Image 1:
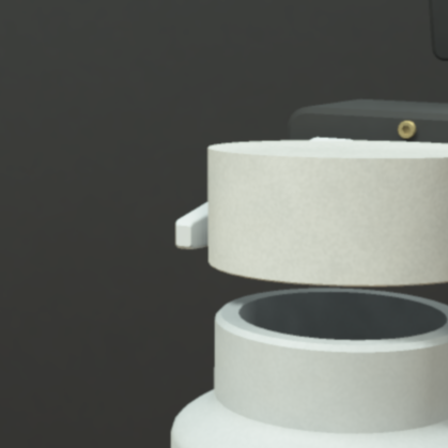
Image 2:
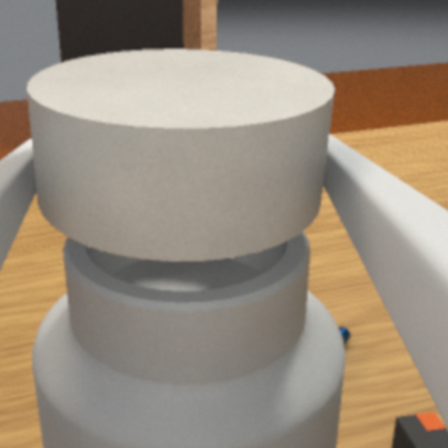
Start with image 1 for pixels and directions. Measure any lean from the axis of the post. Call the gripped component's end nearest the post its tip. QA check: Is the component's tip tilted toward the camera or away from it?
The tip is tilted 2° toward the camera.

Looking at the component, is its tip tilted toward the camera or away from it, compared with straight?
toward

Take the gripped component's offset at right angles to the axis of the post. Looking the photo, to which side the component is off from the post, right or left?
Right
